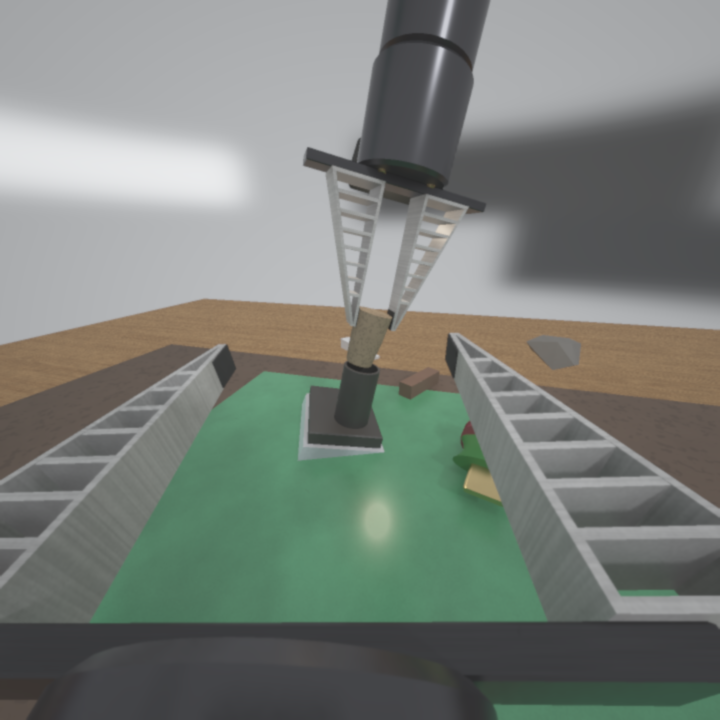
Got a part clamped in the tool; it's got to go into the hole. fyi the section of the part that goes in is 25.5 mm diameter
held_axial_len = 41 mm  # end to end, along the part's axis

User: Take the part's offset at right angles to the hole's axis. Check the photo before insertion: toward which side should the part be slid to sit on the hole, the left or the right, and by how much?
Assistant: The right, 3.5 mm
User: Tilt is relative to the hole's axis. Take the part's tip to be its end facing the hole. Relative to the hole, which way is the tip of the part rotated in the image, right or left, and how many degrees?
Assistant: Left, 6 degrees
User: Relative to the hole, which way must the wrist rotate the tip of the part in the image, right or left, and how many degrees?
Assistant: Right, 6 degrees
